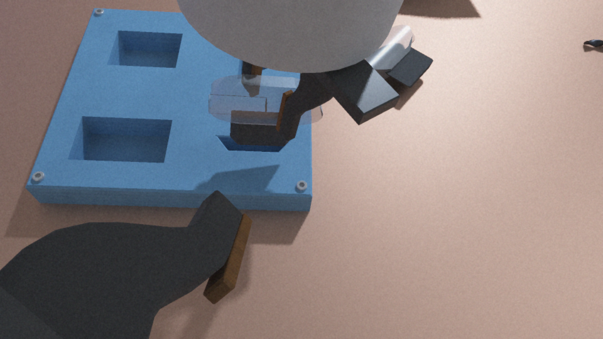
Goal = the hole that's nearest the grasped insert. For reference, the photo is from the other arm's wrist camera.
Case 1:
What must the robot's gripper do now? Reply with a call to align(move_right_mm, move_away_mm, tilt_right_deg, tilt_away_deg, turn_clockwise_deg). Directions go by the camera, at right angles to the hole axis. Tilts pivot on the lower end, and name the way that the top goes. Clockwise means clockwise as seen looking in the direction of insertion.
align(-3.9, 6.2, -6, -7, 5)

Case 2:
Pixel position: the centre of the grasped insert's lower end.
(261, 142)

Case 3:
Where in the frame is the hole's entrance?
(253, 144)

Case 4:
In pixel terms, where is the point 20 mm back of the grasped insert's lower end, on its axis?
(265, 114)

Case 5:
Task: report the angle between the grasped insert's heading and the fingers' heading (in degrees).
8.0°

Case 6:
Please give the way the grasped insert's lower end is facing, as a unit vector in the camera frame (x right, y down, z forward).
[-0.16, 0.63, 0.76]

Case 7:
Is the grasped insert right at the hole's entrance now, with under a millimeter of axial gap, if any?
no

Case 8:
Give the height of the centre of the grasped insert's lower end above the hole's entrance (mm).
10.3 mm

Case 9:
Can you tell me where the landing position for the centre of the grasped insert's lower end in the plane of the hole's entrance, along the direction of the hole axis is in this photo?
(261, 153)
